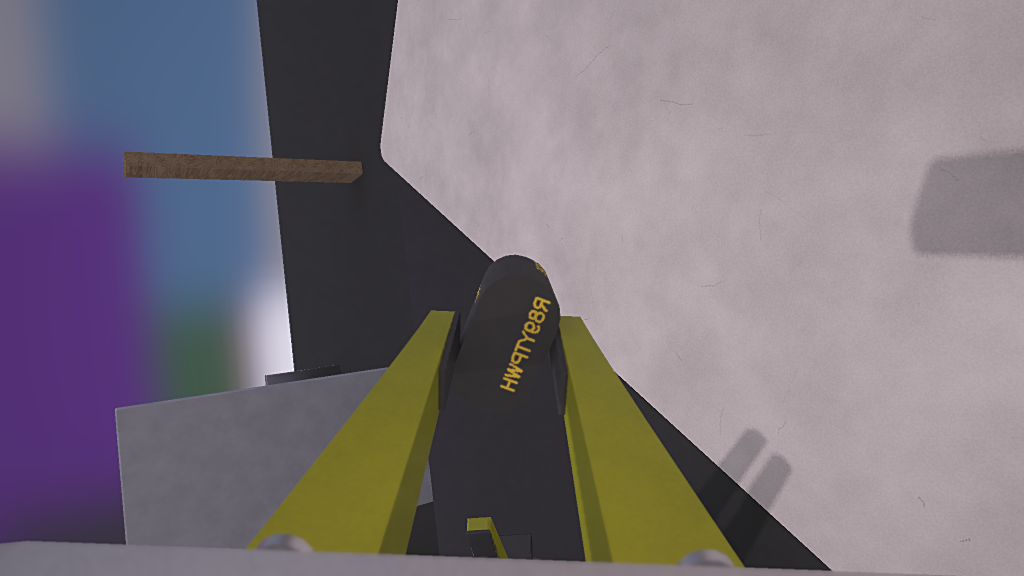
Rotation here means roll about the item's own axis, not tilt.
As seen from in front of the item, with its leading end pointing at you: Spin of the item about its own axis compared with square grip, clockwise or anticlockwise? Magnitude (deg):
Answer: anticlockwise, 19°
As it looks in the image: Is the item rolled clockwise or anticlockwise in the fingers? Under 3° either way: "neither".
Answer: clockwise
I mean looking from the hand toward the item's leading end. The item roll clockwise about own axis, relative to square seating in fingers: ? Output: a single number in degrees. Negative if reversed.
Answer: 19
